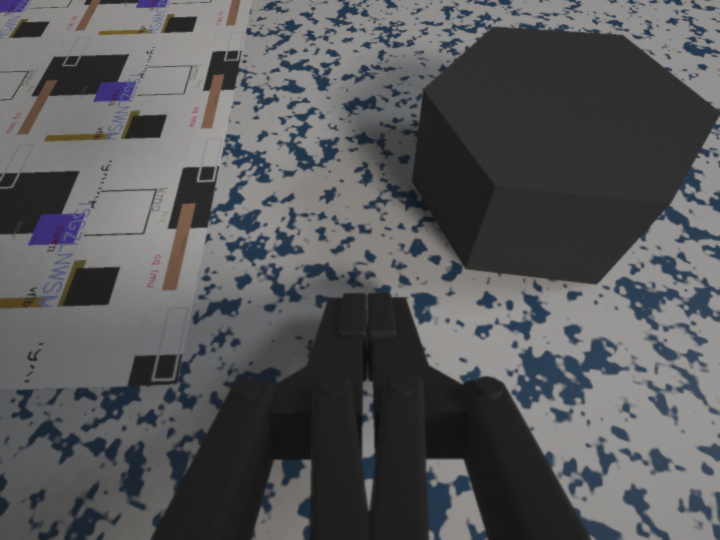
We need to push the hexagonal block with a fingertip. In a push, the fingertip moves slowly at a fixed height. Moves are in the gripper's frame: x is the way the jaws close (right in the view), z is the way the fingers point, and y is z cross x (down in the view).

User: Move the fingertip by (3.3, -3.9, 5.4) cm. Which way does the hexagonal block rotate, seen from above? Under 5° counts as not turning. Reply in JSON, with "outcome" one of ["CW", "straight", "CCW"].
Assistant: {"outcome": "CW"}
